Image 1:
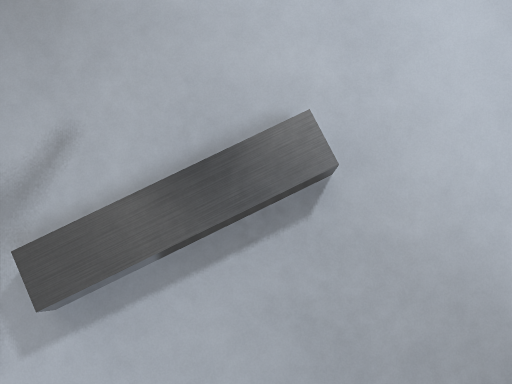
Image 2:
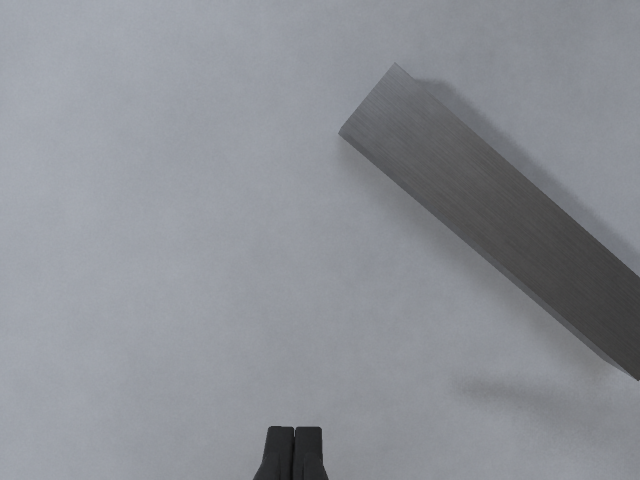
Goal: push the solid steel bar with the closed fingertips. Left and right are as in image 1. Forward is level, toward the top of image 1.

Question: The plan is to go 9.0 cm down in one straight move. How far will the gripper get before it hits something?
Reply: About 6.7 cm
